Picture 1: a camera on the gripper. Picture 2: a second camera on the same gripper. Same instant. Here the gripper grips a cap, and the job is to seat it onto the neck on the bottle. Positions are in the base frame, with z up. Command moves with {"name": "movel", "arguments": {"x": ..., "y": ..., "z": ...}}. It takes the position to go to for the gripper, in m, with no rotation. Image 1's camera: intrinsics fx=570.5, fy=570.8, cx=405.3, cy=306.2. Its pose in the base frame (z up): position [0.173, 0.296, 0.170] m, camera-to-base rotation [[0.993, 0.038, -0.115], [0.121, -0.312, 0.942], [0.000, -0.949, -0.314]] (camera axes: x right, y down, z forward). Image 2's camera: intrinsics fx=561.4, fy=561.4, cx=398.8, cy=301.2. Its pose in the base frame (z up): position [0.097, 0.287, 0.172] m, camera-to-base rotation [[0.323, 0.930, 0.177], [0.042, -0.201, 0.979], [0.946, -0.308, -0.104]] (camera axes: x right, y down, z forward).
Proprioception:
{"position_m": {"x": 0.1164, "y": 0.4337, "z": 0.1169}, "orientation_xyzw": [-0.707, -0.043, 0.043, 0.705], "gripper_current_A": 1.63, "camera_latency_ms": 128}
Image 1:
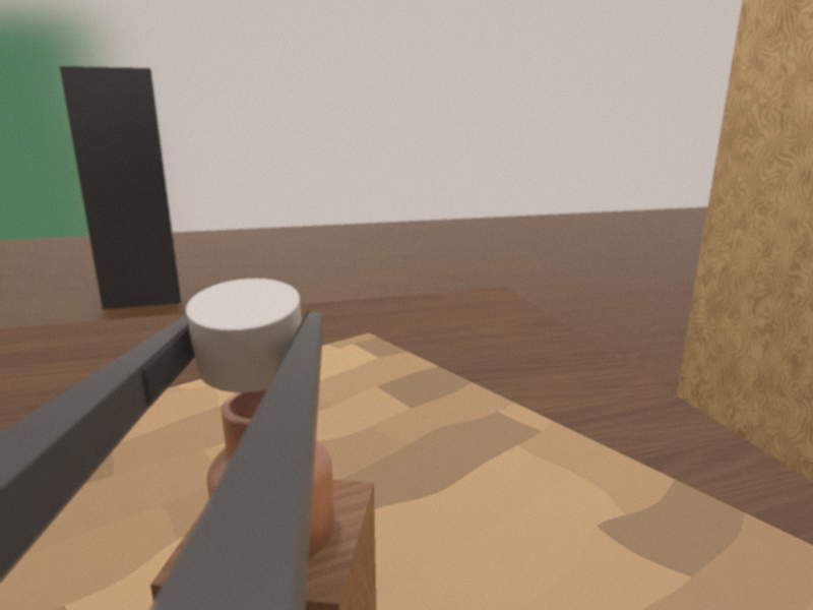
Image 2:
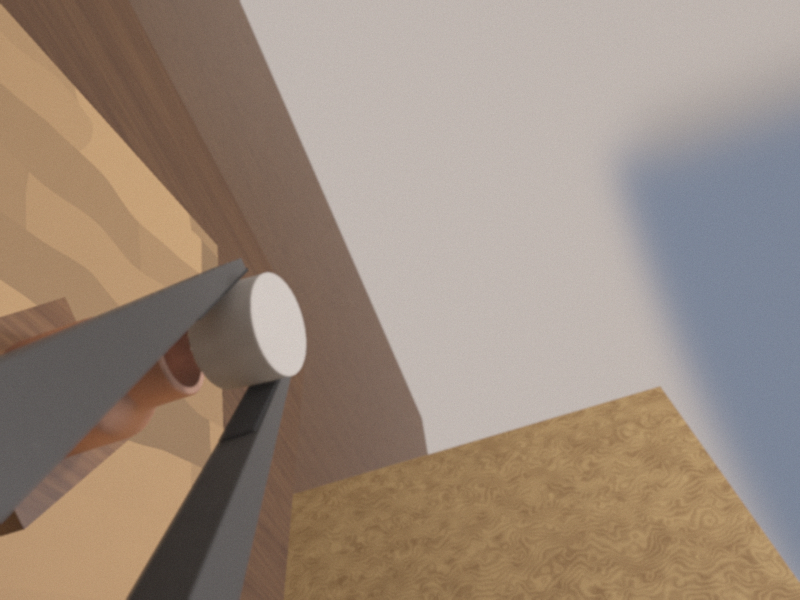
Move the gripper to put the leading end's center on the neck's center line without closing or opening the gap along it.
{"name": "movel", "arguments": {"x": 0.1174, "y": 0.4375, "z": 0.1169}}
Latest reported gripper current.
1.63 A
